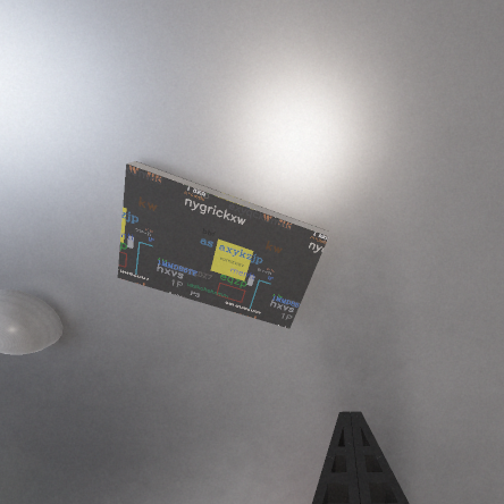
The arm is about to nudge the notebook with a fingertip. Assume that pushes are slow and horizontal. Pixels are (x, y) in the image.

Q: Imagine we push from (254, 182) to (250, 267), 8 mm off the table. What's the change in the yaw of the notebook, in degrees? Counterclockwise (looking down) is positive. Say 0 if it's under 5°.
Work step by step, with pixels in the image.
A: In the image, it goes mostly down.
The center of mass is at (221, 254).
The push's line passes right of the center of mass.
Pushing down, right of the center of mass, turns it clockwise.
Answer: -28
